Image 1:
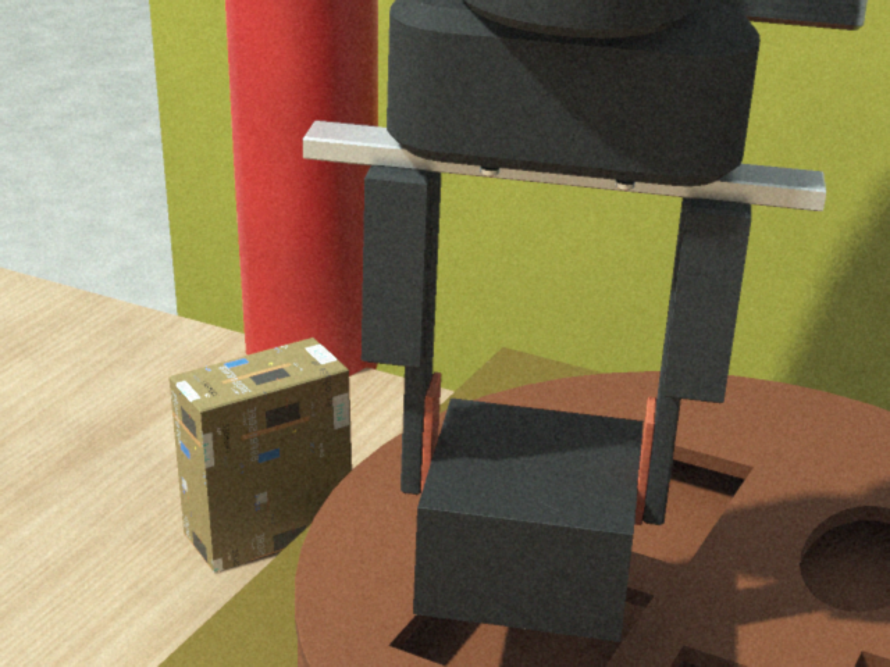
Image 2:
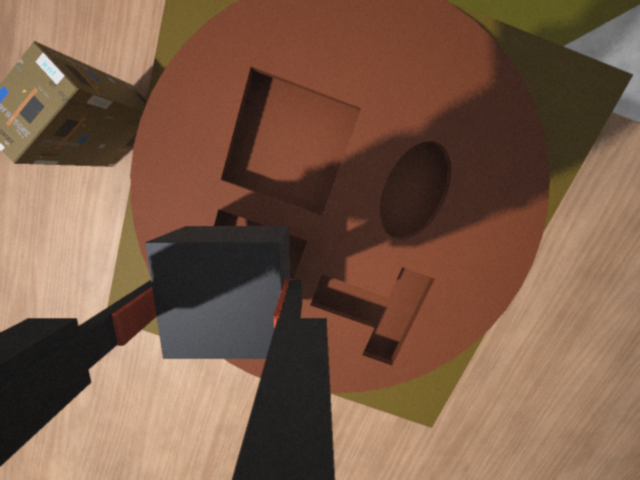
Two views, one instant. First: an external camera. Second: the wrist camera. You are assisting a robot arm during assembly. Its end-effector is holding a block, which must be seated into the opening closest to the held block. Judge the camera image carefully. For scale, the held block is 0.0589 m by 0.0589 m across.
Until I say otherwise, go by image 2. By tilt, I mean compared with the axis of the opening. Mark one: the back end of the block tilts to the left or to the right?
right
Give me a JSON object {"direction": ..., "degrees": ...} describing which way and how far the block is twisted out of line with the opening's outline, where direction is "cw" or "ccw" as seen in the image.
{"direction": "ccw", "degrees": 20}
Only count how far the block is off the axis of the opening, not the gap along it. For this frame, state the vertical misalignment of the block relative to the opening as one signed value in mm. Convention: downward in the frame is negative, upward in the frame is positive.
+1.9 mm
